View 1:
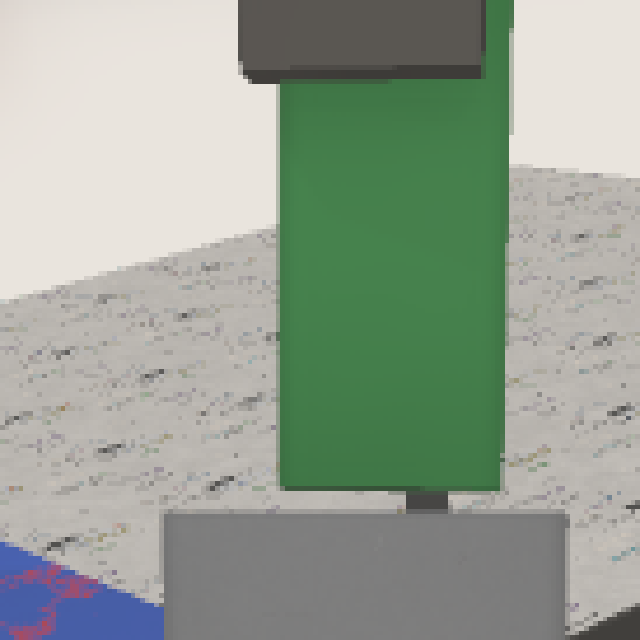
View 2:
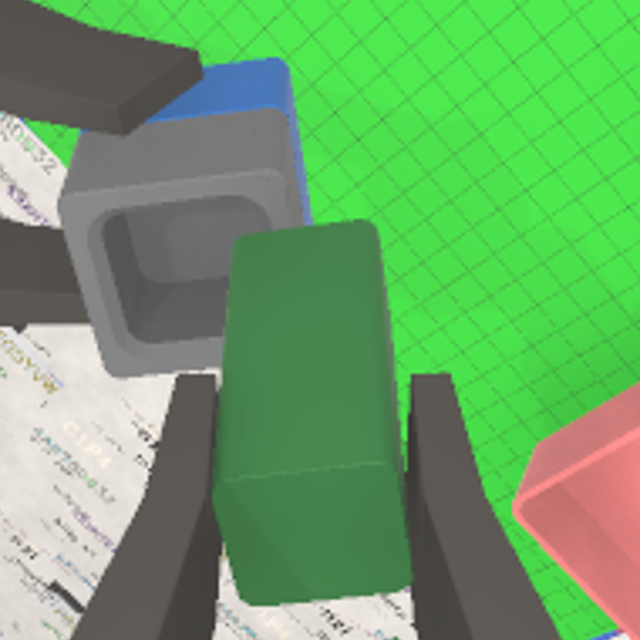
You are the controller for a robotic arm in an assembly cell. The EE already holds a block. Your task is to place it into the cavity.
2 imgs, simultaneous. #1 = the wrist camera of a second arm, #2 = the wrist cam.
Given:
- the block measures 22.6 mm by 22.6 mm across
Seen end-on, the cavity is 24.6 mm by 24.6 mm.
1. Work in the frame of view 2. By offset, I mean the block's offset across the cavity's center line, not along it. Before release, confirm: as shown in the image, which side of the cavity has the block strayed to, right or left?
Right
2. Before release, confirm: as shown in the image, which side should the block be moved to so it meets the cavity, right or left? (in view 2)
Left
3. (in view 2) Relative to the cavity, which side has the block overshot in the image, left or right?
Right
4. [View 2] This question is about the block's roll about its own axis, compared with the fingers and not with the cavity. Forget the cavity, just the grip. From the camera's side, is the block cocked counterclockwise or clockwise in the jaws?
counterclockwise
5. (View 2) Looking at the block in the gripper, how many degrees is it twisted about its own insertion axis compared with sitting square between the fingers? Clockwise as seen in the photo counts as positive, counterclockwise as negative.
-9°
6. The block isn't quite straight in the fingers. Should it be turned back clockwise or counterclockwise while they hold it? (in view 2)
It should be turned back clockwise, 9 degrees.
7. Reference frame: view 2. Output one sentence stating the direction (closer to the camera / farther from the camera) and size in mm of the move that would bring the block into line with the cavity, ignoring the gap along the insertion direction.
Move it 2 mm farther from the camera.
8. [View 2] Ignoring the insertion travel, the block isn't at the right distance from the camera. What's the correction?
Move it farther from the camera.
